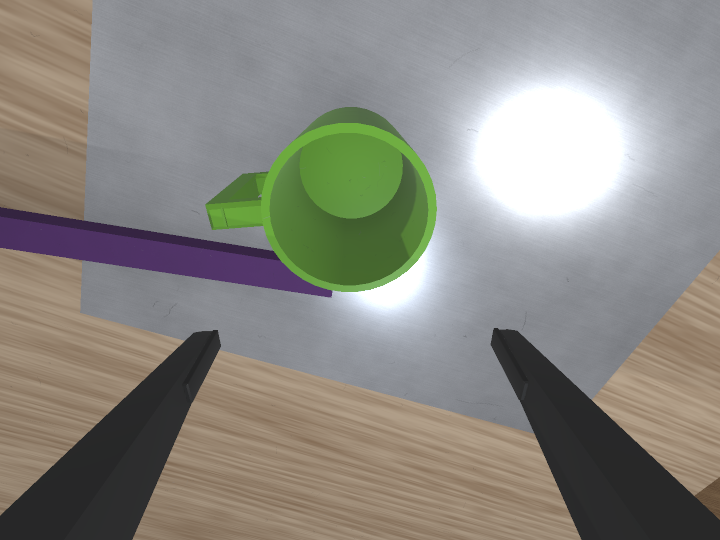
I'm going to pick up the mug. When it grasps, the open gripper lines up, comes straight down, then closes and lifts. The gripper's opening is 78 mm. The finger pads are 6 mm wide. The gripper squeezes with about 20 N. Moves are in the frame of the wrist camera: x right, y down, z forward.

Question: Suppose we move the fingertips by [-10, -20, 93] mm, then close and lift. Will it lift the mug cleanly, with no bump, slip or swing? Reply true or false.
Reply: false
